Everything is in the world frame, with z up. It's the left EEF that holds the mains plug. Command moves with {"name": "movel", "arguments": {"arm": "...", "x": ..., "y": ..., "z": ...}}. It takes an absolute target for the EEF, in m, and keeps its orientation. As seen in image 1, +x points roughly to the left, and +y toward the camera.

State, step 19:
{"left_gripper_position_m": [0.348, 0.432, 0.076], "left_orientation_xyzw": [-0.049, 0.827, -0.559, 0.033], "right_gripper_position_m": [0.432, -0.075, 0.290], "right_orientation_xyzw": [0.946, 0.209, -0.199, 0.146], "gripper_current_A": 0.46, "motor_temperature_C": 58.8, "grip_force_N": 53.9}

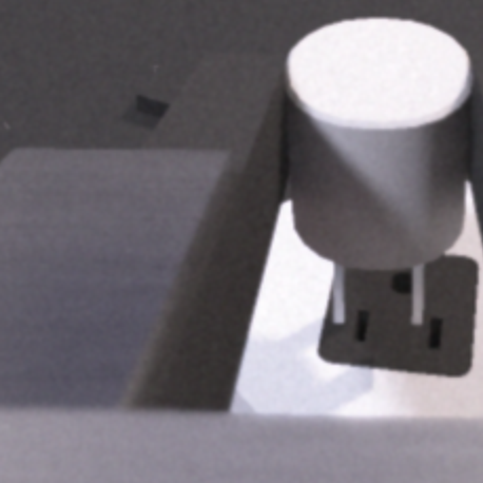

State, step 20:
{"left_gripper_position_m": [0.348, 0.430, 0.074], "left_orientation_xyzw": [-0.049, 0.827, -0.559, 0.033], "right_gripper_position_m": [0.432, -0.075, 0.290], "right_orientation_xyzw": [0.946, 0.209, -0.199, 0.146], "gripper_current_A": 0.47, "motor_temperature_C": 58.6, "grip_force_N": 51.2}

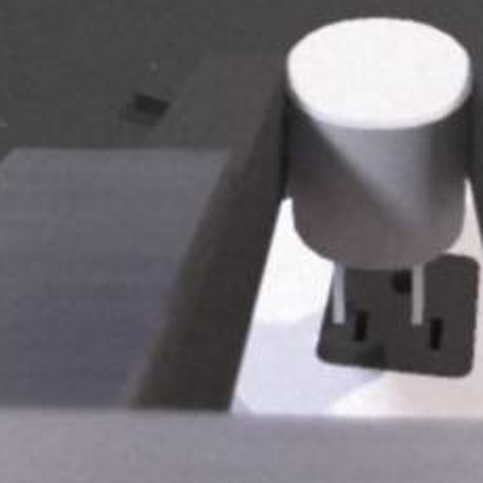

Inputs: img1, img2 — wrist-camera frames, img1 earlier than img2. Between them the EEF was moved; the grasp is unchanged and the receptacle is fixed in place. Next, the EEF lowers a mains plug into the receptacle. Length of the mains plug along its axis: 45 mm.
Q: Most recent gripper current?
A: 0.47 A

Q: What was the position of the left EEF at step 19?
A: [0.348, 0.432, 0.076]

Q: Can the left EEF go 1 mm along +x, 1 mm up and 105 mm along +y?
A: {"name": "movel", "arguments": {"arm": "left", "x": 0.349, "y": 0.535, "z": 0.075}}
